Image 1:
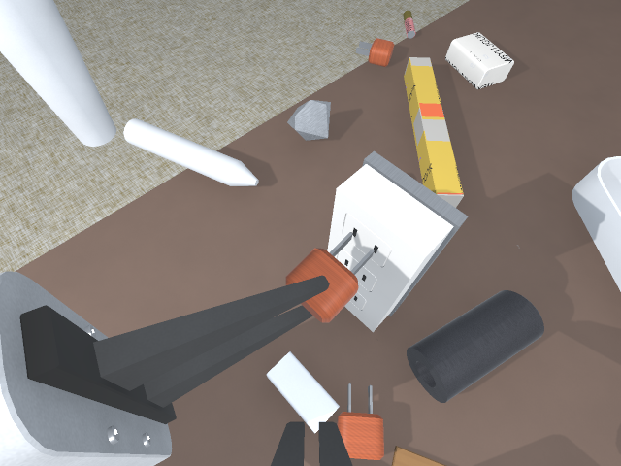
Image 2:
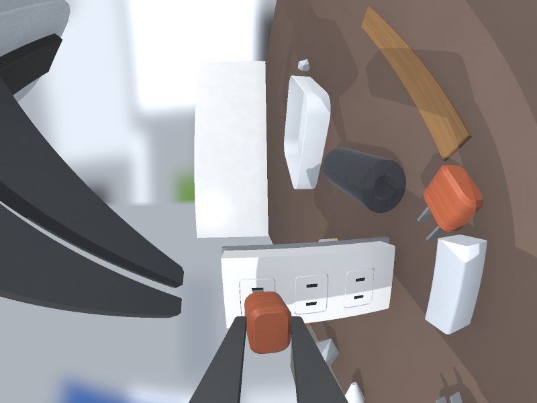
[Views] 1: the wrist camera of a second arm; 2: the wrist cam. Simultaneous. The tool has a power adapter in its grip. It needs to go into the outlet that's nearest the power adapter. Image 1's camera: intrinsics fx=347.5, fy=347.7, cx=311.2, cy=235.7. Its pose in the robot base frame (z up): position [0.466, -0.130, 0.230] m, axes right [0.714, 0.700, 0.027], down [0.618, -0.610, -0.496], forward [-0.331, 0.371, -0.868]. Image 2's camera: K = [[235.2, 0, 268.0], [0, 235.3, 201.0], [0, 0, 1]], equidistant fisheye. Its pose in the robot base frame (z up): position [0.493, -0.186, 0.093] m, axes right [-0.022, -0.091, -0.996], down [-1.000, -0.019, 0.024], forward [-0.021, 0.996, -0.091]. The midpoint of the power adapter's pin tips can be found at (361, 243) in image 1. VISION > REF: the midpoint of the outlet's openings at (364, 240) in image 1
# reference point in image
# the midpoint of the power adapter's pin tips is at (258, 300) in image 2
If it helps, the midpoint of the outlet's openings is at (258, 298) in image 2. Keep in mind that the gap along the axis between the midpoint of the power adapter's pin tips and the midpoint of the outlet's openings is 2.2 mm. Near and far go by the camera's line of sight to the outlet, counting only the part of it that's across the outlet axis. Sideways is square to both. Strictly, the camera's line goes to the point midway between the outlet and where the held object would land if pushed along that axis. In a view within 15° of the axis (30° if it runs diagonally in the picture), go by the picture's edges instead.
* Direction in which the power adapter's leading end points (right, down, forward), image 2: [-0.20, 0.00, 0.98]
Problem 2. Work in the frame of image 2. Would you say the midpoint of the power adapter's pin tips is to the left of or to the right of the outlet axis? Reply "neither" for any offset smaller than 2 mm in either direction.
neither
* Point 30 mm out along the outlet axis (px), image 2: (261, 323)
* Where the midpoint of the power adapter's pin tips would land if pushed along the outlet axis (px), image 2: (257, 299)
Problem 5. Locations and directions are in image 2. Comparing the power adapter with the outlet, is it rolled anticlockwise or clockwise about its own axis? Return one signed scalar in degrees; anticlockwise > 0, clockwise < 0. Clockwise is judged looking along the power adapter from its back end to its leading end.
-1.3
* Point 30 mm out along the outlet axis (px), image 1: (320, 283)
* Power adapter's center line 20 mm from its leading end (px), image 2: (264, 315)
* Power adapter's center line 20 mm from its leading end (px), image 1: (332, 273)
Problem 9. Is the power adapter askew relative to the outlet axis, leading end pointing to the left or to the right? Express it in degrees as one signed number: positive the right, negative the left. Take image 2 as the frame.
-6.2
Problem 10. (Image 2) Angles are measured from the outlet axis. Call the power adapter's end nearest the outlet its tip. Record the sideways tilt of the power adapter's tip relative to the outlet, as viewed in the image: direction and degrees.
Left, 6.2°
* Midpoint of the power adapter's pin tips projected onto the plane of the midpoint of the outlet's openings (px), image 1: (364, 240)
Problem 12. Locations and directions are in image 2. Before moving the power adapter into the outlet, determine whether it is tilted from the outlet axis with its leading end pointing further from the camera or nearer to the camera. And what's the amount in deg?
0.3° further
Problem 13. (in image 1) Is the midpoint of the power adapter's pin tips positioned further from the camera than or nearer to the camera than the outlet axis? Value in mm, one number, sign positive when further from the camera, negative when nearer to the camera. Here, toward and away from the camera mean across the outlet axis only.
-0.1
